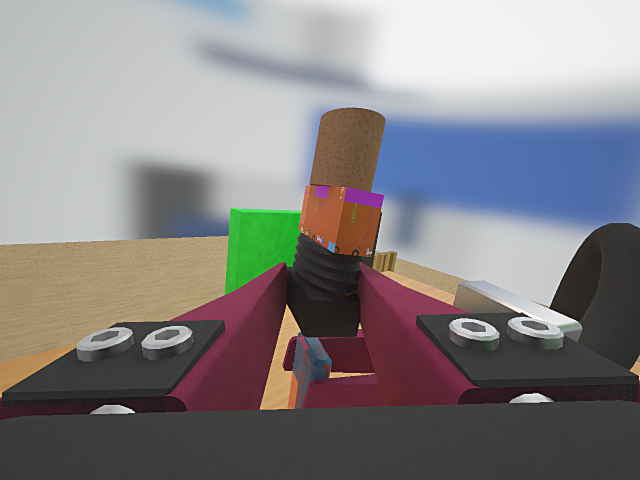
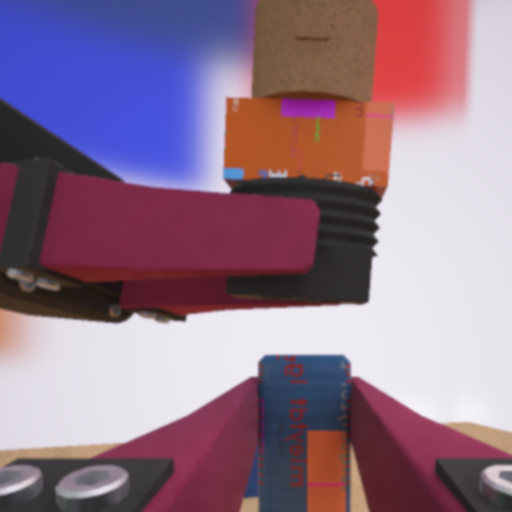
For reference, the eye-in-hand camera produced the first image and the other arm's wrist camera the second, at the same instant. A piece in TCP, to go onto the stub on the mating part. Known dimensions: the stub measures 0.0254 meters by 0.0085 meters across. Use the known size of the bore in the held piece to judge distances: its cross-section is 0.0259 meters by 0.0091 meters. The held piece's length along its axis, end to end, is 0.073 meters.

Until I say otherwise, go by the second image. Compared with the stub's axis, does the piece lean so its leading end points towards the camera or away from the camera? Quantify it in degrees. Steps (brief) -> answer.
If it were straight, the piece would be seen about 96° from end-on
It's seen about 92° from end-on
Its tail end leans 96 - 92 = 4° towards the camera, so its leading end points away from the camera
So: away, 4 deg

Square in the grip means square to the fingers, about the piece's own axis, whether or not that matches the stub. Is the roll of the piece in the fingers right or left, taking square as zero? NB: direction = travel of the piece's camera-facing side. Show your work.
Across its leading end, its midline runs from (233, 296) to (366, 304)
Square in the fingers, that would run from (241, 297) to (364, 303)
So it's rolled about 19° right
So: right

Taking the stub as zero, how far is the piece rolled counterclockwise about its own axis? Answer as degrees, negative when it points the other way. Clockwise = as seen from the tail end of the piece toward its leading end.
-3

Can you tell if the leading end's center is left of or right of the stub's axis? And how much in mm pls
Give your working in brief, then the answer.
Leading end at (299, 300), stub at (304, 354)
Gap along the axis ≈ 14.9 mm
Pushed straight on, it lands at (299, 354)
Its miss has a component of 5.2 px left
Scale that way ≈ 3.65 px/mm
Offset = 5.2 / 3.65 = 1.4 mm
So: left, 1.4 mm

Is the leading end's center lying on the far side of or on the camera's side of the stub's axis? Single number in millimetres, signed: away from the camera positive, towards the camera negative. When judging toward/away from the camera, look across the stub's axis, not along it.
+2.5

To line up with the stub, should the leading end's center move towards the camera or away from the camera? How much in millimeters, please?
towards, 2.5 mm

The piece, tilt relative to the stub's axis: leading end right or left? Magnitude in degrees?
left, 4 deg

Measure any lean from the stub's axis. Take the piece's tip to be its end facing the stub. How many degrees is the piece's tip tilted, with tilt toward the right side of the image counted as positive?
-4°
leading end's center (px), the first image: (315, 313)
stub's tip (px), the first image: (314, 343)
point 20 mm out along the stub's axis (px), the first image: (321, 299)
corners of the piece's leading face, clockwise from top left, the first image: (281, 294), (322, 296), (358, 337), (303, 338)
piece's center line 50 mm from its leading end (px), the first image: (338, 186)
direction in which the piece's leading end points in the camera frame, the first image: [-0.18, 0.97, 0.15]
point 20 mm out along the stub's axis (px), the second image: (304, 280)
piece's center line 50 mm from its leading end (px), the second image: (310, 109)
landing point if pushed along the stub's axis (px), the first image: (309, 346)
